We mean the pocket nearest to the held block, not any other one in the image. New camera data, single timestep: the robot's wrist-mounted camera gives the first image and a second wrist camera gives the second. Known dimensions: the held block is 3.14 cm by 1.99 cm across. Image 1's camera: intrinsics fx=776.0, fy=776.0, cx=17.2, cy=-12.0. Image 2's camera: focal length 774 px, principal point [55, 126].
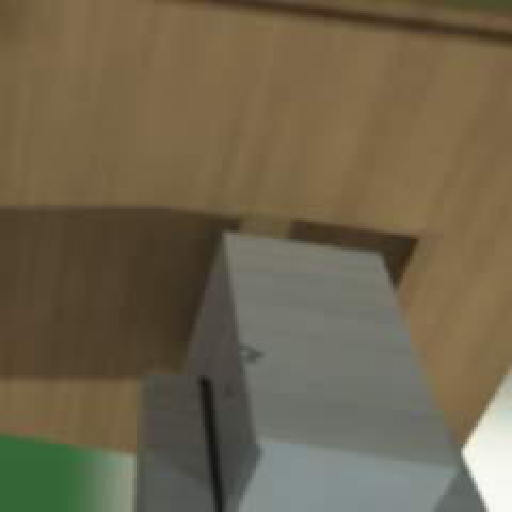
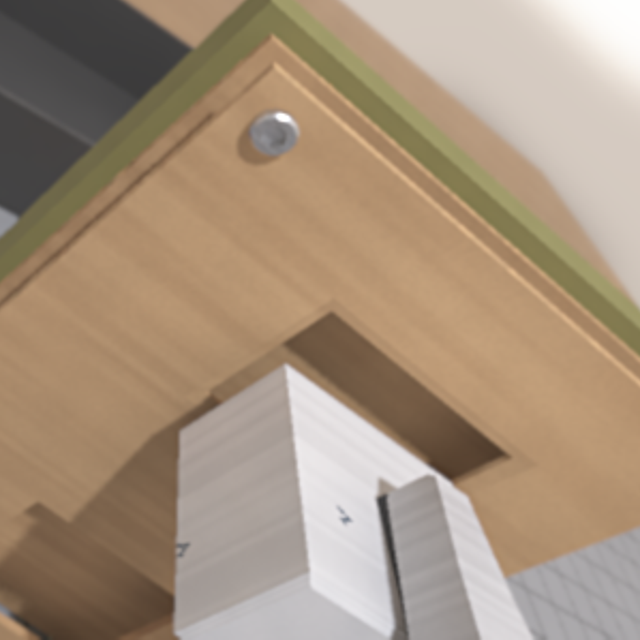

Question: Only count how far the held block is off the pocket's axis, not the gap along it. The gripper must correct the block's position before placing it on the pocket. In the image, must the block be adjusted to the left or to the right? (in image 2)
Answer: To the right
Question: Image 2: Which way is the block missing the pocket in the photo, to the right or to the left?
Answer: It's missing it to the left.
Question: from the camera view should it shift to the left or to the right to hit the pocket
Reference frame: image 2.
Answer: to the right
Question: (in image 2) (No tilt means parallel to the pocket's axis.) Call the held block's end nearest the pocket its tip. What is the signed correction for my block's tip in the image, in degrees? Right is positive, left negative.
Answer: 2°
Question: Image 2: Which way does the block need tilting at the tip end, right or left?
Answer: Right
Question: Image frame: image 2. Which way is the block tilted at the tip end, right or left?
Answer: Left
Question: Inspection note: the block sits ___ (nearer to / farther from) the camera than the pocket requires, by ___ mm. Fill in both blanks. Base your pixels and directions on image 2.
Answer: Farther from, 1 mm
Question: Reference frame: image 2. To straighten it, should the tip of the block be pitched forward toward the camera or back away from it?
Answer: The tip should be pitched back away from the camera.
